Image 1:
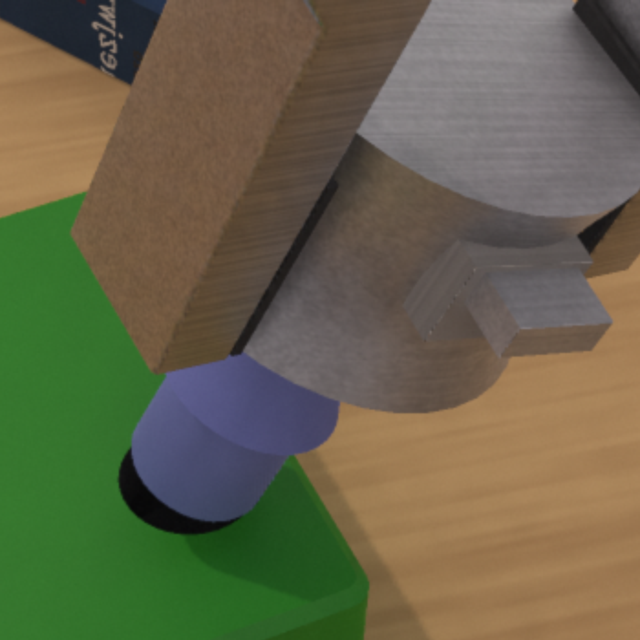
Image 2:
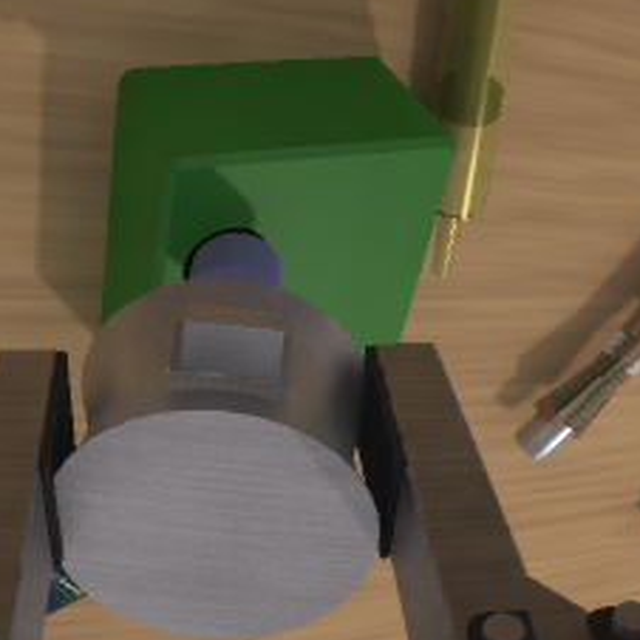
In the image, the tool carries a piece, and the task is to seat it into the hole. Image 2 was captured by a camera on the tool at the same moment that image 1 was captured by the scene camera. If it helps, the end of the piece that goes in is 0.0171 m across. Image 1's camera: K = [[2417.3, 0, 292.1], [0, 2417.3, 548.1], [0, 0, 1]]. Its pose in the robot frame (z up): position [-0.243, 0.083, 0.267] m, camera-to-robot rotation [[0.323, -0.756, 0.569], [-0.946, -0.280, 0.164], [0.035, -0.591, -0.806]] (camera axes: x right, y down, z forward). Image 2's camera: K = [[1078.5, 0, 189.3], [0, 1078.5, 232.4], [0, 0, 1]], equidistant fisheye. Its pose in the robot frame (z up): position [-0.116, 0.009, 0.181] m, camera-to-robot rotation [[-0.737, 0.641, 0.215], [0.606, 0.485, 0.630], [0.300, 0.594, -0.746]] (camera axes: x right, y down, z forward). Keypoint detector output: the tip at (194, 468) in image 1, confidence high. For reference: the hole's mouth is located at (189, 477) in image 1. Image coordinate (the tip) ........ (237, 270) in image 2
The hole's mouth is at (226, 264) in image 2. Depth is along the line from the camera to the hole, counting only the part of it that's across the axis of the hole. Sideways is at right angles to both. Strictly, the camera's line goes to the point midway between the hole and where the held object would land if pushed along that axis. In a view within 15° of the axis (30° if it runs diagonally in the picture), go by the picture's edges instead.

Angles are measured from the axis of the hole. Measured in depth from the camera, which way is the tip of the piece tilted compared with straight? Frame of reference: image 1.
Toward the camera

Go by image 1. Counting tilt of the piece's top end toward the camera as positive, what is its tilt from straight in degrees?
-5°

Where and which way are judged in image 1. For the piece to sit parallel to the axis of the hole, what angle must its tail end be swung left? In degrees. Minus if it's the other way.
23

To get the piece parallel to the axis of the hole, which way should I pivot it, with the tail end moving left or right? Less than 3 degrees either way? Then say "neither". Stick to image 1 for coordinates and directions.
left

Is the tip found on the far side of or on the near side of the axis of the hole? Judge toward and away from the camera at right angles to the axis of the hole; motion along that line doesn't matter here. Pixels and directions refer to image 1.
near side

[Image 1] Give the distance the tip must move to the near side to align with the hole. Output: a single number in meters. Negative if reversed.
-0.0021
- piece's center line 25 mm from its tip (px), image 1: (283, 329)
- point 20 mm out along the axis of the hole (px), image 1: (189, 371)
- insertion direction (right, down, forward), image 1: [-0.04, 0.59, 0.81]
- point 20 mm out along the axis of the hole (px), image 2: (263, 334)
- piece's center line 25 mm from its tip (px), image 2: (229, 351)
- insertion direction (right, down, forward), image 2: [-0.30, -0.59, 0.75]
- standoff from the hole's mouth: 0.0047 m
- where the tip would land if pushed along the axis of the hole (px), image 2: (229, 255)
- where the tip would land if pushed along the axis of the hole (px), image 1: (194, 491)

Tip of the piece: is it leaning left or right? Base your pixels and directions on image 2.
Right.

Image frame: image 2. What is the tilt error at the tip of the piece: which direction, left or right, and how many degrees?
Right, 18°
